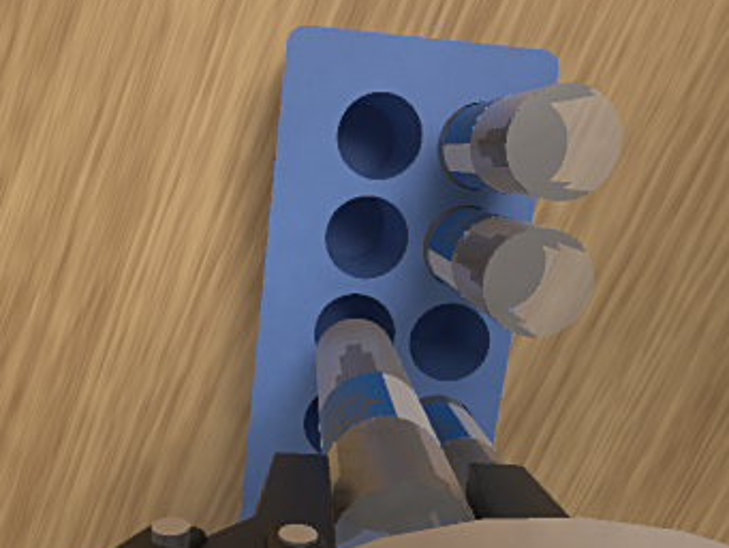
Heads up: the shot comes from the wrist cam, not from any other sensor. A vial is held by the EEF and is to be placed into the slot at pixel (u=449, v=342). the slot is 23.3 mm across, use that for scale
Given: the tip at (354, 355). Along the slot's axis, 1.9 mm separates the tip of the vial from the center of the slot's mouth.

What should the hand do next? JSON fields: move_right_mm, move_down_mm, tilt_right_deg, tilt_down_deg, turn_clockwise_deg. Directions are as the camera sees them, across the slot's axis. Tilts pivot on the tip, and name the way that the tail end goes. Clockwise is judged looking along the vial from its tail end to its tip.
{"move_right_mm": 27.5, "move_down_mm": -3.4, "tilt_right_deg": 2, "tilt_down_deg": 0, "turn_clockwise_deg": 0}

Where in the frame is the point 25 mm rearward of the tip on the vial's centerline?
(360, 380)

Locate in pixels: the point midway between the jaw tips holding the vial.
(394, 506)

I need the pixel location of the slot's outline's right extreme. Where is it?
(490, 342)

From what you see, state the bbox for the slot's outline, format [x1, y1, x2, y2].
[409, 303, 490, 381]

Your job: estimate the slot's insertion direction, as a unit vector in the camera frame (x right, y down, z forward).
[0.01, -0.23, 0.97]

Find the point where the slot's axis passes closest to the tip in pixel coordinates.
(451, 344)

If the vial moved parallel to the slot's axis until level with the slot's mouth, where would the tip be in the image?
(353, 353)

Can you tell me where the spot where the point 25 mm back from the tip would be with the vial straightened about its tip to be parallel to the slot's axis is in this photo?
(364, 380)
